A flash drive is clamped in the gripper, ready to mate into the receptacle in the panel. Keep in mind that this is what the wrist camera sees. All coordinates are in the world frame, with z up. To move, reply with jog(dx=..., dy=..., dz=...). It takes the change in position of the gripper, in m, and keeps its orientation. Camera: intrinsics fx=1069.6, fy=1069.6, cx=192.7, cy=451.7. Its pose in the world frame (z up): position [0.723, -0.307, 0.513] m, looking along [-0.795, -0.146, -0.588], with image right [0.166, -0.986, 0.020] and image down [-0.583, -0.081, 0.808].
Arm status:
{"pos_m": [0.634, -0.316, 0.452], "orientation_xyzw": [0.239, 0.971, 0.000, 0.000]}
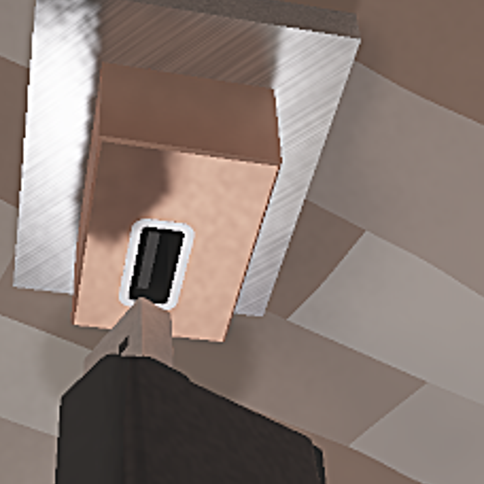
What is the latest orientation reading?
[0.239, 0.971, 0.000, 0.000]

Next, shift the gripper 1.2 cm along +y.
jog(dx=0.000, dy=0.012, dz=0.000)

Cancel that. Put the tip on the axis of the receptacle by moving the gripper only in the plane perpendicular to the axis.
jog(dx=0.000, dy=-0.003, dz=0.000)
